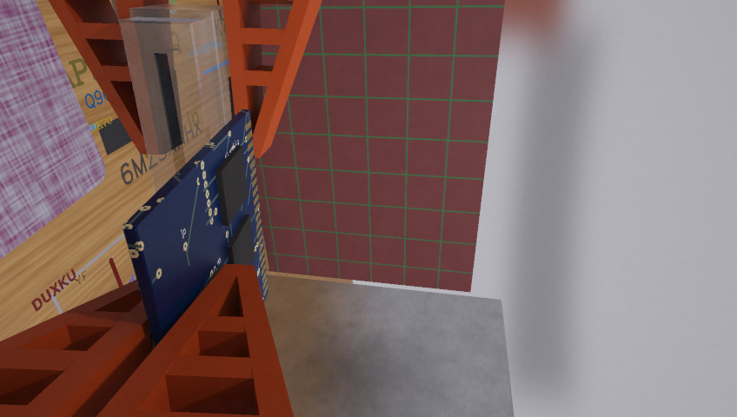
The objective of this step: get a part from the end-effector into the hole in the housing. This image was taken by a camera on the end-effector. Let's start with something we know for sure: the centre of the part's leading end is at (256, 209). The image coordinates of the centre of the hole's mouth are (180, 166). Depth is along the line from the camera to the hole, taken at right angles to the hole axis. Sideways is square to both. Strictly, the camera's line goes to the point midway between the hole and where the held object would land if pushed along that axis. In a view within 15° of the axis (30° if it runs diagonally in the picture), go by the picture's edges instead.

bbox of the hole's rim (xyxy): [153, 53, 201, 257]
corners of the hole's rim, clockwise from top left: (153, 53), (166, 53), (201, 257), (191, 256)

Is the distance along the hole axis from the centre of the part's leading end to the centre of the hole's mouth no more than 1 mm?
yes
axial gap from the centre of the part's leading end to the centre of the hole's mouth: 1 mm
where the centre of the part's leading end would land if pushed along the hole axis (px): (257, 208)
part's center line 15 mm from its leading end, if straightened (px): (236, 247)

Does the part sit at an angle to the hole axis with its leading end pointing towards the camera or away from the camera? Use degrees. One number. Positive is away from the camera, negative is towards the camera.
-1
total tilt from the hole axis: 1 degree
